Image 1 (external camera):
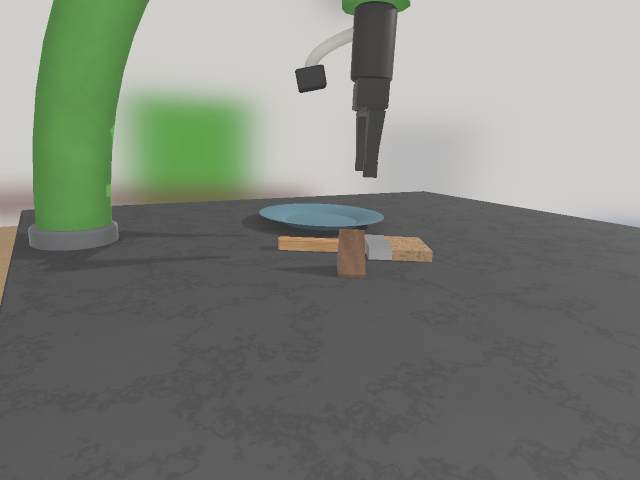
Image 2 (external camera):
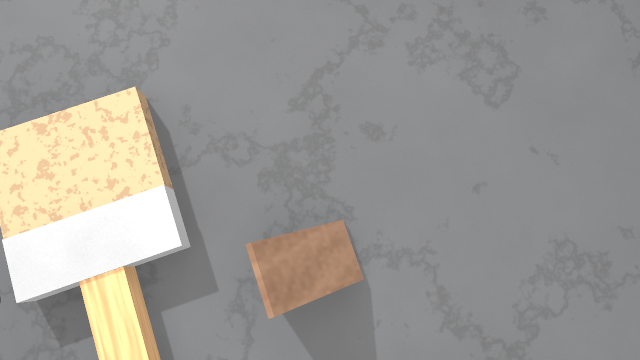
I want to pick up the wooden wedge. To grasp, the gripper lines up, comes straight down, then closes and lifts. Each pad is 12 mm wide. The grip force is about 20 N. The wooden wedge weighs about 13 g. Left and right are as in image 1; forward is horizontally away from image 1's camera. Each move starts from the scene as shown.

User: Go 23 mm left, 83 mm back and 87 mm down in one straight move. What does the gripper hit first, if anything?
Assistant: The wooden wedge

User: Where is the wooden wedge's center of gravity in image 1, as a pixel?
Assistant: [351, 256]

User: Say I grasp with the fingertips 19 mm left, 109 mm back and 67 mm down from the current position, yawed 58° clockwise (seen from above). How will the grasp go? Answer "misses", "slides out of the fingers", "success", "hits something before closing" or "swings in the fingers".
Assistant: success
